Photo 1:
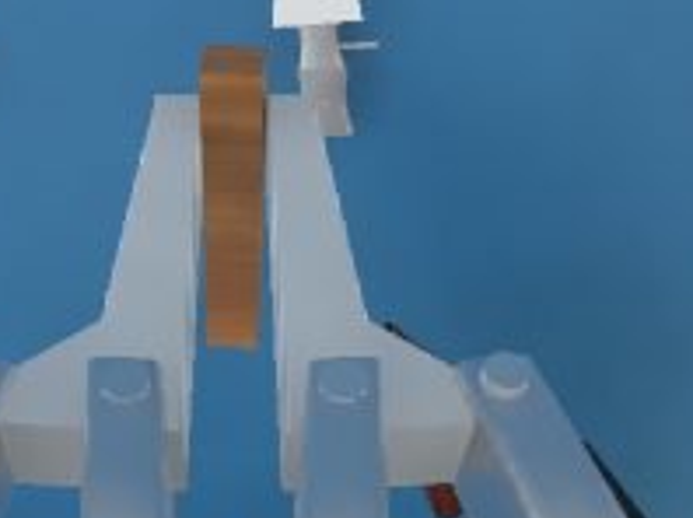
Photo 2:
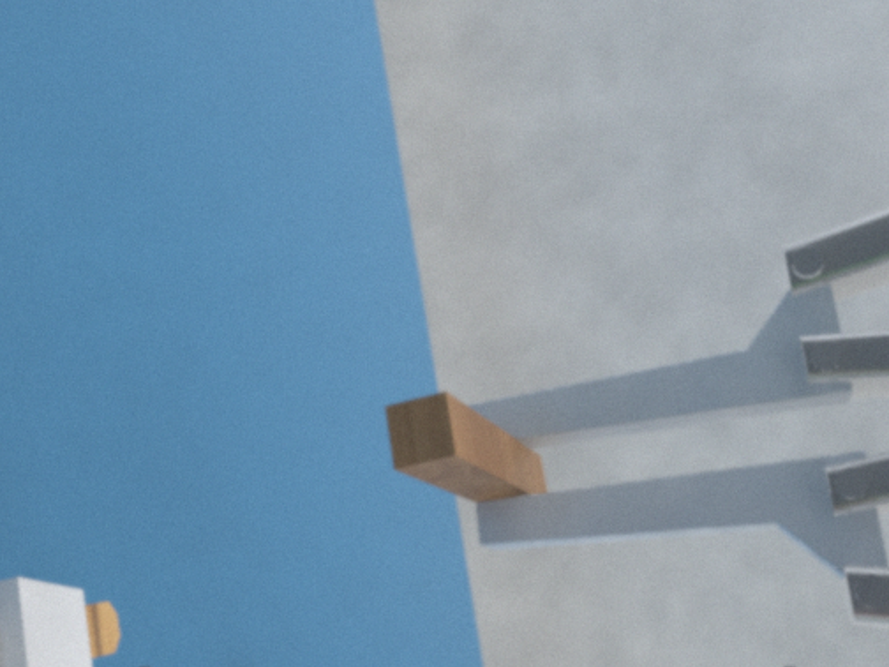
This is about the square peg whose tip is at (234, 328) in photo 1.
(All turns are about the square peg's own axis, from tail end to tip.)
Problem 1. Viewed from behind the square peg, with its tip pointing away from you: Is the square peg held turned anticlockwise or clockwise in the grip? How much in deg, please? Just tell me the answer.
clockwise, 4.4 degrees
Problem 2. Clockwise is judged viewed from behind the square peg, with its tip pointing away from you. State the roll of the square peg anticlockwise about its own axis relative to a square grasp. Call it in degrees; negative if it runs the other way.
-4.4
